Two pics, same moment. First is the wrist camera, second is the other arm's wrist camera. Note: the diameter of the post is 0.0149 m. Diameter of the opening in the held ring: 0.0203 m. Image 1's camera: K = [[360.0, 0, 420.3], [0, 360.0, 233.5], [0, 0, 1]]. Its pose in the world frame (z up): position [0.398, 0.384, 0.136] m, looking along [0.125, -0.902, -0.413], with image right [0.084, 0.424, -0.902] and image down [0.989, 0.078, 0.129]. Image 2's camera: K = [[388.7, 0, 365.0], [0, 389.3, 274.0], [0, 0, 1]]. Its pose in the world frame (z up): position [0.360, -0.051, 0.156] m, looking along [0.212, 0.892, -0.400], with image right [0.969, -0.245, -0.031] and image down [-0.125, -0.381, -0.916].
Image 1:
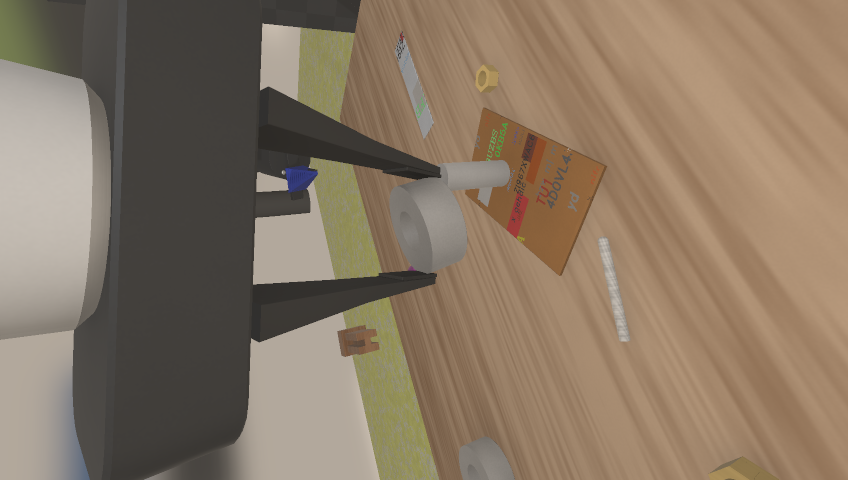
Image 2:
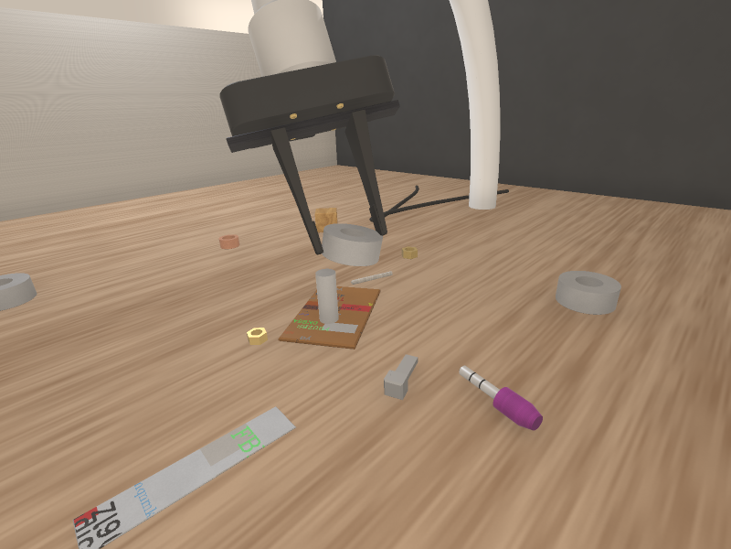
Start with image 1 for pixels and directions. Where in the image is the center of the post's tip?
(441, 177)
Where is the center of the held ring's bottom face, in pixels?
(442, 219)
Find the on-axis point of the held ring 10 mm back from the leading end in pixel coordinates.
(424, 225)
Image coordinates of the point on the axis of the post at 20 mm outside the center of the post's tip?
(406, 180)
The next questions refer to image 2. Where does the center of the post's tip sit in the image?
(325, 272)
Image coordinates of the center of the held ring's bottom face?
(350, 255)
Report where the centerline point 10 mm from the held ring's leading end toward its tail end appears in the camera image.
(351, 243)
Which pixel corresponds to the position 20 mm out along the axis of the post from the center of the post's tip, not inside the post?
(323, 247)
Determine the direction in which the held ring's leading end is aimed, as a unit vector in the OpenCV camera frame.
[-0.16, 0.92, 0.37]
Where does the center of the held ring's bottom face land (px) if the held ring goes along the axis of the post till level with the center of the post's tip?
(350, 264)
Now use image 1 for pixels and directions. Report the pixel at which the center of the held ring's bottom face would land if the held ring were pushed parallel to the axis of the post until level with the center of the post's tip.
(454, 218)
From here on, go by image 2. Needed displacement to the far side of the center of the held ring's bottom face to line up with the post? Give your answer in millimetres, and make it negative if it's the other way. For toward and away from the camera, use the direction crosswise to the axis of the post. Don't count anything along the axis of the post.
-14
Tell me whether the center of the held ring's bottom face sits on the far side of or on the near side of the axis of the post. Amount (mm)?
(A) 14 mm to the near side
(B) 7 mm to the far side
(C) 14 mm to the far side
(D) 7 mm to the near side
C
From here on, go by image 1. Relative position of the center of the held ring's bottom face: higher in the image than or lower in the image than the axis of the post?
lower
